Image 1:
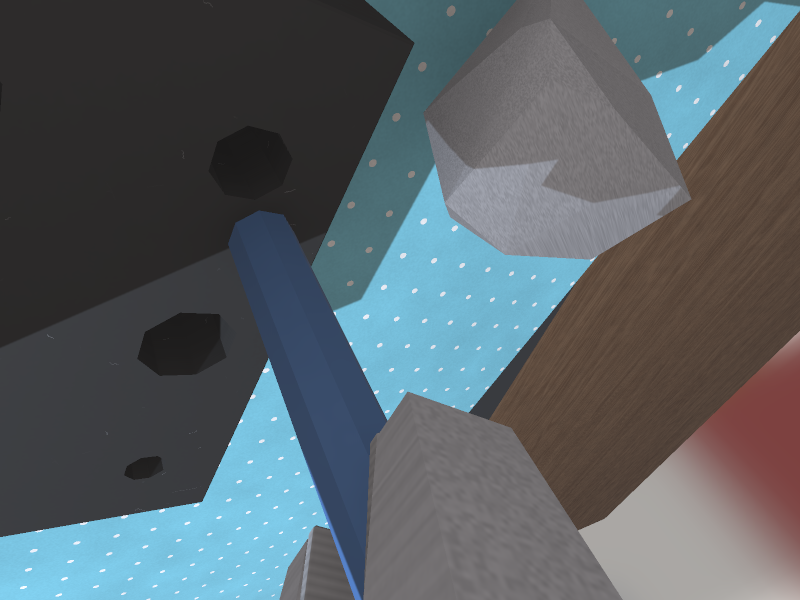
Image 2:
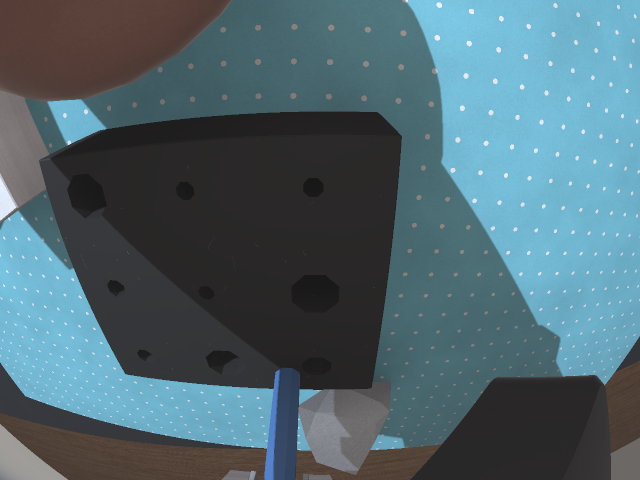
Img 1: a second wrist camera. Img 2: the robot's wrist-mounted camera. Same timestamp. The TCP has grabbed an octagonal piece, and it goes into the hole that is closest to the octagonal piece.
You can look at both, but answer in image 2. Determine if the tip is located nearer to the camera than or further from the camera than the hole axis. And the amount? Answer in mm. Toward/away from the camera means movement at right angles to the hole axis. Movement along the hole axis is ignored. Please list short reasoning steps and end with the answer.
Image 2: tip at [288, 374], hole at [316, 366]
Image 1: tip at [260, 235], hole at [251, 164]
Let g be the gap along the axis, d the offset away from image 2's camera, and s the offset to the right in image 2
s ≈ -10.9 mm
In image 2 it looks 3.5 mm out along the axis: 0.78 g + 0.63 d + 0.03 s = 3.5
In image 1 it looks -3.8 mm across the axis (right is positive): 0.7 d + 0.71 s = -3.8
Solving: g = 0.4 mm, d = 5.6 mm
=> 5.6 mm further
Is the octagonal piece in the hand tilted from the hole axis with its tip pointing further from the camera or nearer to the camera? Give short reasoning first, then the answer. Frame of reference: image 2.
If it were straight, the octagonal piece would be seen about 52° from end-on
It's seen about 51° from end-on
Its back end leans 52 - 51 = 1° nearer to the camera, so its tip points further from the camera
=> further
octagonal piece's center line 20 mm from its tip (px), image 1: [298, 324]
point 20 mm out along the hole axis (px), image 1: [297, 253]
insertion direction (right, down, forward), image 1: [-0.43, -0.67, 0.61]
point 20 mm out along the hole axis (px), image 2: [316, 409]
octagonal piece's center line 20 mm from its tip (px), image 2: [284, 416]
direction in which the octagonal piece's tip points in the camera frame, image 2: [0.00, -0.47, 0.88]
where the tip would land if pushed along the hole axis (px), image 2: [288, 373]
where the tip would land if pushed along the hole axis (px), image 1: [260, 234]
